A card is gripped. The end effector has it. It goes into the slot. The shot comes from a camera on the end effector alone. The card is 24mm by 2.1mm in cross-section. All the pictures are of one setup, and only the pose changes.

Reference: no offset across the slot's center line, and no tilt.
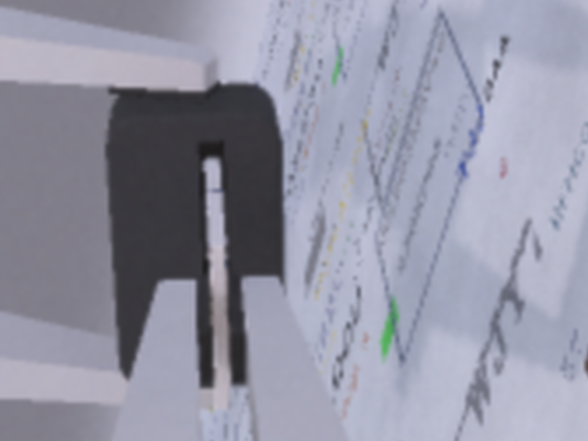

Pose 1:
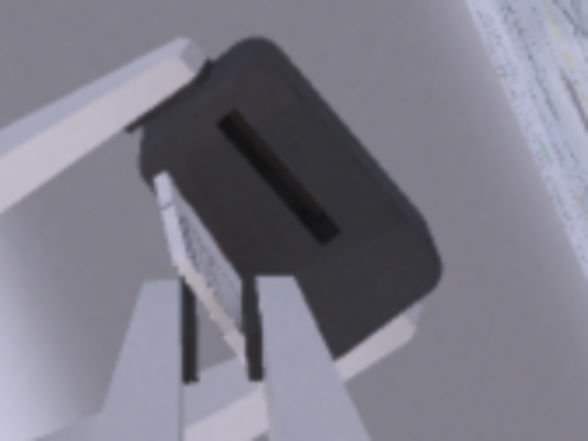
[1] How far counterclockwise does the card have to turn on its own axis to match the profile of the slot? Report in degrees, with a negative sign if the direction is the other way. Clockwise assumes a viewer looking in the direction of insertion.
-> 8

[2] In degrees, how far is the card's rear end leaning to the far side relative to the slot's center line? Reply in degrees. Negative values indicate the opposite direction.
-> 1

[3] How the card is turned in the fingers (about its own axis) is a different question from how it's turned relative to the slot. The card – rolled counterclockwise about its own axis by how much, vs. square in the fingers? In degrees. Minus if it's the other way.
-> 30

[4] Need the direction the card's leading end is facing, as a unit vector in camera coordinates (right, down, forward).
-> [-0.10, -0.29, 0.95]

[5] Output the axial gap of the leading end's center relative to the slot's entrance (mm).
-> 2

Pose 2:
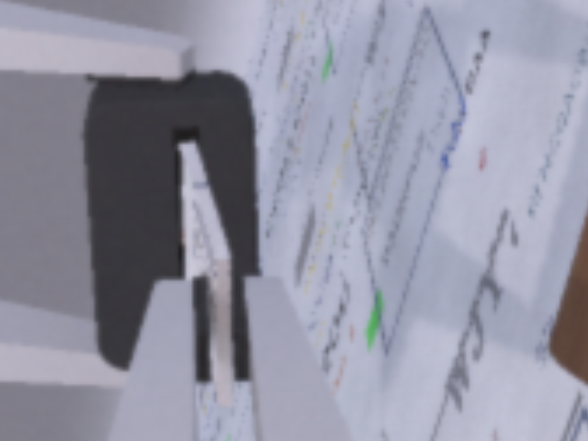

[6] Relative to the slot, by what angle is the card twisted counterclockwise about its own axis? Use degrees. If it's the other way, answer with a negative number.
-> 0

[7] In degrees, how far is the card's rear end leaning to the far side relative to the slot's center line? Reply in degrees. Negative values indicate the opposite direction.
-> 8

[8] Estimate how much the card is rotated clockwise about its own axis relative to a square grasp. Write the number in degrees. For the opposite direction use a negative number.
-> 1

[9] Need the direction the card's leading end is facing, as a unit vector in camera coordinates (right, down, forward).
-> [-0.14, -0.43, 0.89]

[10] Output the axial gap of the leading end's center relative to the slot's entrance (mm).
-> 12

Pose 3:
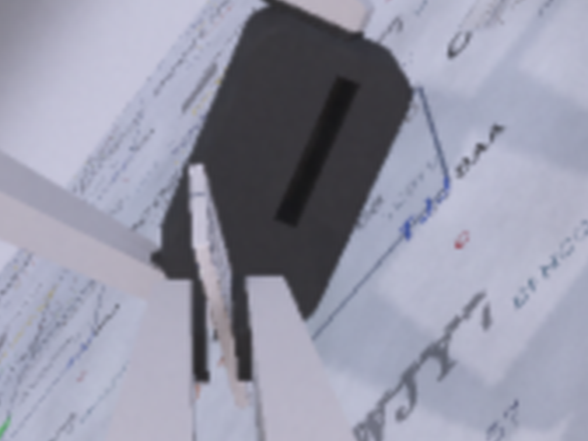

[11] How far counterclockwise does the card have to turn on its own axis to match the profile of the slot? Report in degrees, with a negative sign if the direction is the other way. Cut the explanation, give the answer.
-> -35

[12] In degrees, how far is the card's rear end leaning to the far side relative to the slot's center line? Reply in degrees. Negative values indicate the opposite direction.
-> 0

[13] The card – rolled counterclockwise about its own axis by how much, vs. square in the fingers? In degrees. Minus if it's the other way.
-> 11

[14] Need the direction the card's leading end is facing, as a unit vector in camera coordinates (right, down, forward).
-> [-0.01, -0.28, 0.96]

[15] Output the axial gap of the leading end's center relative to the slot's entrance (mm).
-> 11

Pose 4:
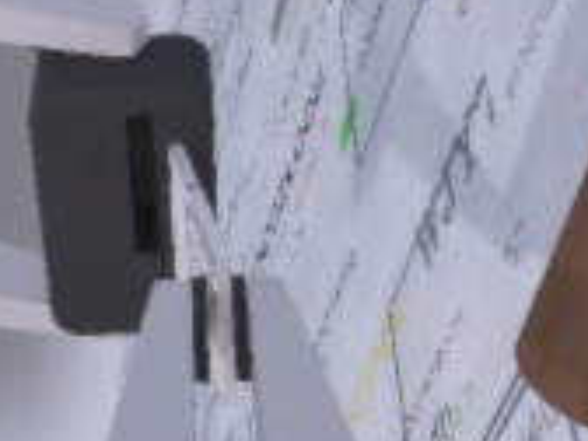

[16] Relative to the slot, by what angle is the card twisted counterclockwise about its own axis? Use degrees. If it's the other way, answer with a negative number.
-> 0

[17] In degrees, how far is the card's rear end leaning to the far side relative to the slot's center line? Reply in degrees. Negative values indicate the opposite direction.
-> -7

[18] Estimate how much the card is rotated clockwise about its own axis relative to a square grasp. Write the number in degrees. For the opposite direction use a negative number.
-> -1

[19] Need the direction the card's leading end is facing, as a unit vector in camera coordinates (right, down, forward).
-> [-0.20, -0.42, 0.89]

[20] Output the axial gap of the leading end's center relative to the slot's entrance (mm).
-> 2
